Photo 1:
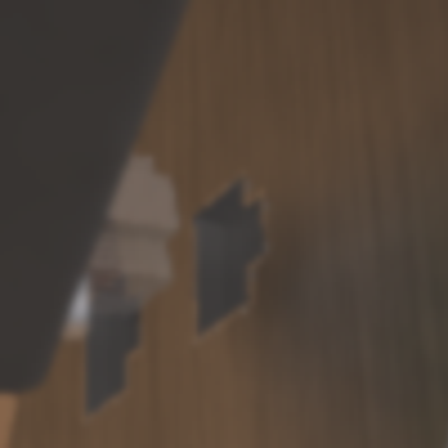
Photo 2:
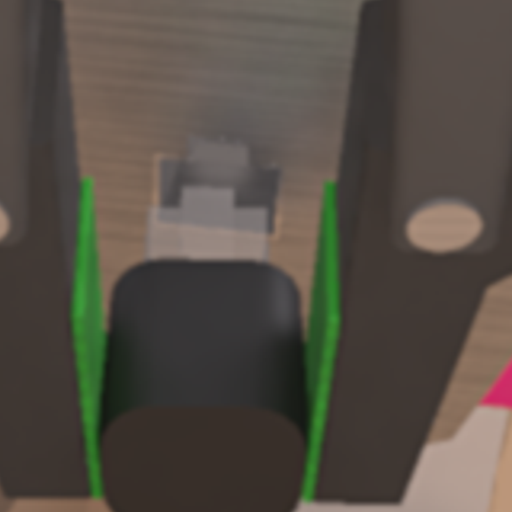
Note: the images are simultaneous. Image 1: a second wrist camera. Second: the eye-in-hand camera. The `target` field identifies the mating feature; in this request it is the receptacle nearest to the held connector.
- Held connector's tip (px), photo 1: (143, 237)
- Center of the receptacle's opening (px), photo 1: (220, 256)
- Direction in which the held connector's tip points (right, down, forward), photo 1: [0.94, 0.11, 0.31]
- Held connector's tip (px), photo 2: (206, 235)
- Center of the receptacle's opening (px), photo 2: (217, 196)
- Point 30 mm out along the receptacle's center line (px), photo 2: (168, 351)
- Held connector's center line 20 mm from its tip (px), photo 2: (204, 354)
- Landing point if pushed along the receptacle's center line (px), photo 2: (217, 202)
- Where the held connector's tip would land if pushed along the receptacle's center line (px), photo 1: (216, 260)

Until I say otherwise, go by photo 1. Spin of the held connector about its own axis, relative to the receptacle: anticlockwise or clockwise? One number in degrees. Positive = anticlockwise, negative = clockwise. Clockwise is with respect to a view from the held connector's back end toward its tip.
1

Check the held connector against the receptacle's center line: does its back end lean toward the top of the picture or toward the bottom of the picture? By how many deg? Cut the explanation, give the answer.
8 deg down

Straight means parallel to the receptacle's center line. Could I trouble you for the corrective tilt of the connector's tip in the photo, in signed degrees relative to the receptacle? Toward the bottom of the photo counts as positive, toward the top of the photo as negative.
+8°

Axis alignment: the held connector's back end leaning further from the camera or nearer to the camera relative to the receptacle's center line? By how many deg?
2 deg nearer
